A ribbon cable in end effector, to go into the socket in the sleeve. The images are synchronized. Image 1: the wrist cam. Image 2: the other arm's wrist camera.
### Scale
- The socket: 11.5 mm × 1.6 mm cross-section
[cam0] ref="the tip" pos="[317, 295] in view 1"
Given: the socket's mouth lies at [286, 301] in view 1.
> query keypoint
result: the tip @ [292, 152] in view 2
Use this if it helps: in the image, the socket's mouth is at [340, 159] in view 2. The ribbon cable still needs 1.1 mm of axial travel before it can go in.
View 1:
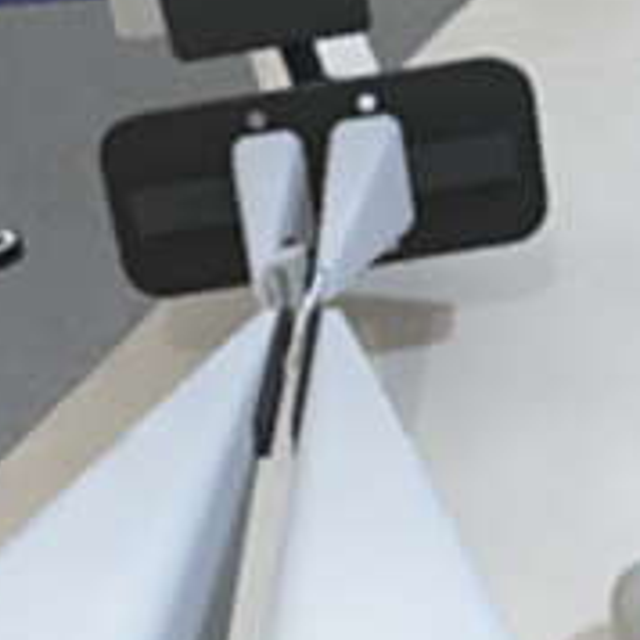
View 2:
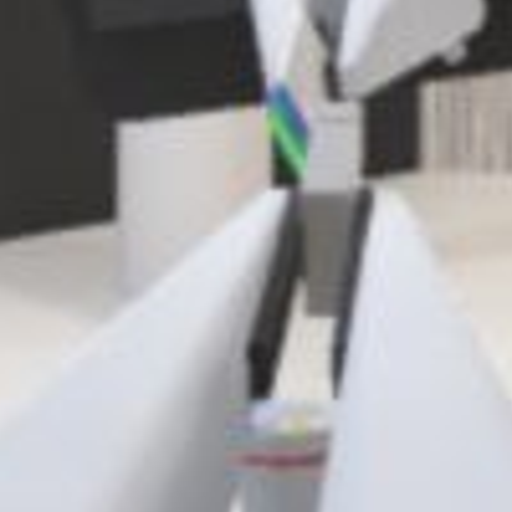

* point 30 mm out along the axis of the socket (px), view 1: [265, 332]
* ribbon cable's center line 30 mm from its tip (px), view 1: [302, 325]
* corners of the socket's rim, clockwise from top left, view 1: [276, 270], [285, 269], [296, 331], [287, 332]
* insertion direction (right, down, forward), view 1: [0.01, -0.11, 0.99]
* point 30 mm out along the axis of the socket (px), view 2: [354, 67]
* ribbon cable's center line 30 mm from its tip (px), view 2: [312, 61]
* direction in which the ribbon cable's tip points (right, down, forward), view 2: [0.00, 0.38, -0.92]
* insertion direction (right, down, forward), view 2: [0.00, 0.38, -0.92]
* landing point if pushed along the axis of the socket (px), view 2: [291, 156]
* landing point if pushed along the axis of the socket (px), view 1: [317, 294]
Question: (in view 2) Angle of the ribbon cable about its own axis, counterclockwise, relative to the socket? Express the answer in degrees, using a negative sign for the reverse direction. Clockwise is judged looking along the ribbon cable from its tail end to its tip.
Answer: -27.0
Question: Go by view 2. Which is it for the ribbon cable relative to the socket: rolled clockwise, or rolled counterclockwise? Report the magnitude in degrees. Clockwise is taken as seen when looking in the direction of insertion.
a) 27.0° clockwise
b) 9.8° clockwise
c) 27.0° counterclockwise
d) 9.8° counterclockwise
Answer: a
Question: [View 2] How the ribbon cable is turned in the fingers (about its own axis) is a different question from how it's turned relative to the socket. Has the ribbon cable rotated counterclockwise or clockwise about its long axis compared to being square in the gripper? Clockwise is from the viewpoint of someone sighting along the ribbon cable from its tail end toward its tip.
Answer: clockwise
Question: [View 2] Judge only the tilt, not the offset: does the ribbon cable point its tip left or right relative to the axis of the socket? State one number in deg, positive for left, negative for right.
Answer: 0.0
